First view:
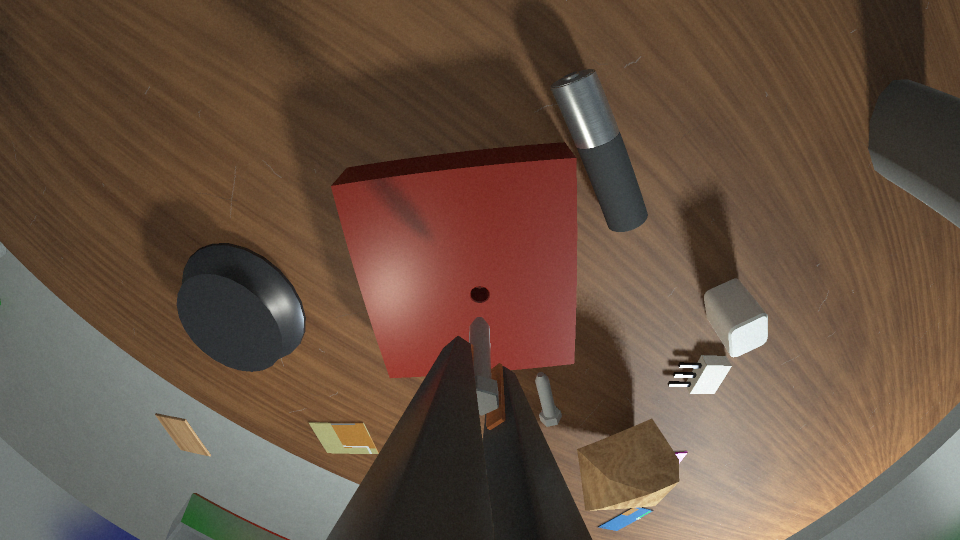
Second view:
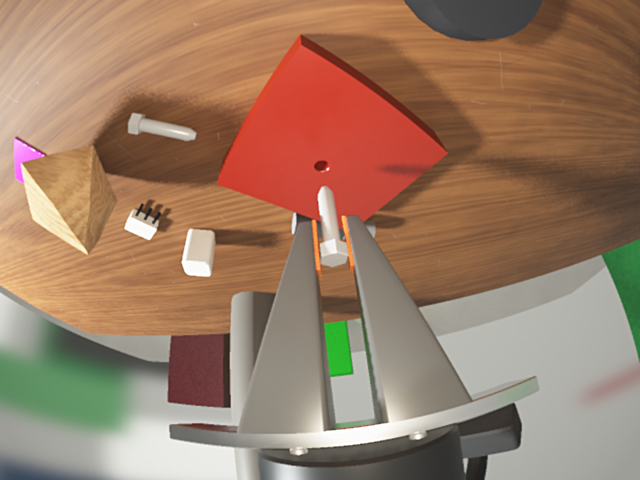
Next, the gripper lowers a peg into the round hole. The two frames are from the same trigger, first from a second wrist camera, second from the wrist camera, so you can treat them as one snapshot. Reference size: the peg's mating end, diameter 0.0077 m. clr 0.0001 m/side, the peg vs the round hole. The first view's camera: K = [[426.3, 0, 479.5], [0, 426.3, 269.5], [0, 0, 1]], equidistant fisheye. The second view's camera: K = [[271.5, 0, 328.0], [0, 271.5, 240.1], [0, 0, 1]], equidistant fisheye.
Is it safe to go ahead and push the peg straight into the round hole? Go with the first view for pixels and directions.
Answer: Yes. It's lined up and straight, so push it straight in.
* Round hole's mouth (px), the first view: (479, 294)
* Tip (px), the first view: (479, 320)
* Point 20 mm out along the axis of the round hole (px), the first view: (479, 324)
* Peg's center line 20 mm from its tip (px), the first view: (479, 356)
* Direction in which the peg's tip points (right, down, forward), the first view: [0.00, -0.53, 0.85]
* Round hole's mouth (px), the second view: (321, 166)
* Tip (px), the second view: (325, 188)
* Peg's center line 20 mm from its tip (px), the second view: (329, 219)
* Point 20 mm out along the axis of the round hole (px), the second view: (325, 192)
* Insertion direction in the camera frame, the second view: [-0.10, -0.83, 0.55]
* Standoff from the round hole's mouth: 17.6 mm
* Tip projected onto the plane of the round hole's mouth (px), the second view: (322, 166)
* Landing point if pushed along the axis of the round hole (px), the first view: (479, 294)
